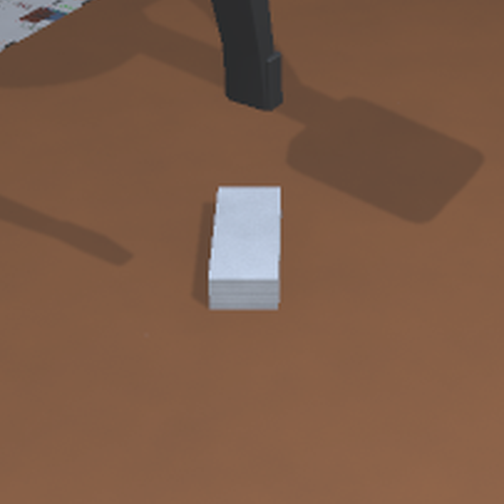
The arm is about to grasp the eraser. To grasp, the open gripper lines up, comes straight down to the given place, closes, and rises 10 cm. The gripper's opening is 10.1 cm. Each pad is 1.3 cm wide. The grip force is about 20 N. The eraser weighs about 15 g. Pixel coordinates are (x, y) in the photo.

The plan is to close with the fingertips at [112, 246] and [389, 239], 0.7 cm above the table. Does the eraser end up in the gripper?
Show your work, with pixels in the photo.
Way in: clear.
The fingers overlap it by 0.6 cm from their tips.
Width at the pads: 2.3 cm
Once gripped, the pads press on it head-on.
Weight: about 15 g
Center of mass: [247, 245], 0.0 cm horizontally from the middle of where it's gripped
The pads can hold that.
Answer: Yes.
